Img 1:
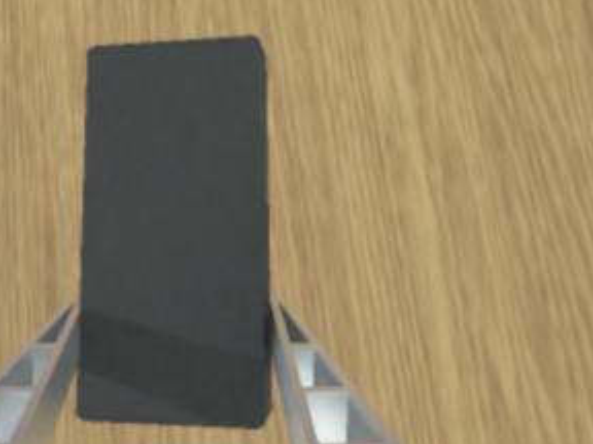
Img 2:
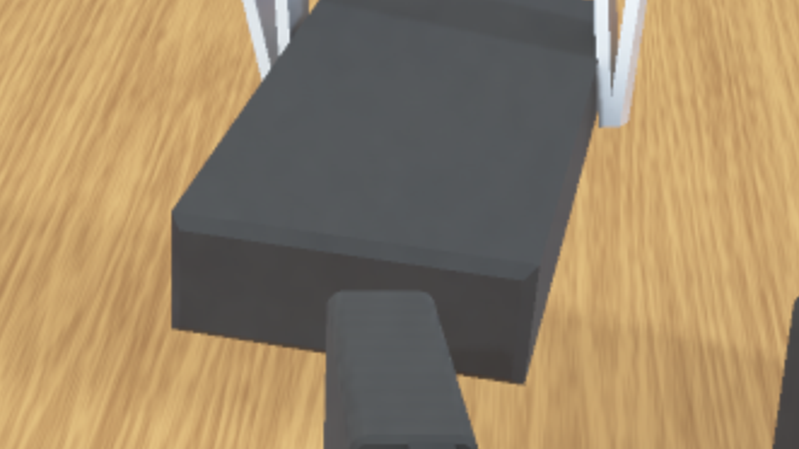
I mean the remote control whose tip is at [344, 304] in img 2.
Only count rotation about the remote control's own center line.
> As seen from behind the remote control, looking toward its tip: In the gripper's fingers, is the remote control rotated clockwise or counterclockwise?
counterclockwise
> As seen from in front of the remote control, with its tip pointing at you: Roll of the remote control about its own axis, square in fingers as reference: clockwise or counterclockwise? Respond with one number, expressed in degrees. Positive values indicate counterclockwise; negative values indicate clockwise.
-11
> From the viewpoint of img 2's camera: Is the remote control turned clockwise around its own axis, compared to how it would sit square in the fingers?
yes
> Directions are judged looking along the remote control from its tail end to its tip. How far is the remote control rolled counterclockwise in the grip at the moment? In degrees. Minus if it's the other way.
+11
